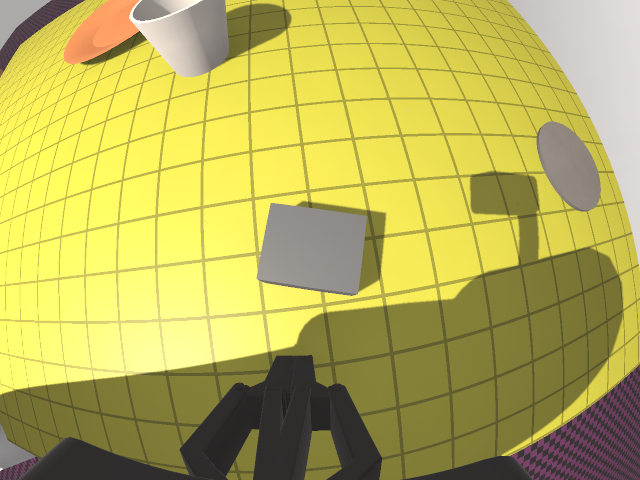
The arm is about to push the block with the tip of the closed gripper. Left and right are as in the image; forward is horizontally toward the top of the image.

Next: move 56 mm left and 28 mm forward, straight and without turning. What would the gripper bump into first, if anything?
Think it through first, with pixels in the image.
Path of the gripper's tip: [295, 370] to [202, 317]
Height above the table: 13 mm to 13 mm
Nothing is in the way.
Answer: Nothing

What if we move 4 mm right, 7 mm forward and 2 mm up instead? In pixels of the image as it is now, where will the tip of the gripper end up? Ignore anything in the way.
[301, 359]

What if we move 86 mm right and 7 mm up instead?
[445, 365]

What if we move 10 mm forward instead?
[295, 352]

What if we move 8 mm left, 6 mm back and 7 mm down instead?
[282, 376]

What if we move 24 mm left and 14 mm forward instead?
[252, 344]

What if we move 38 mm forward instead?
[295, 304]
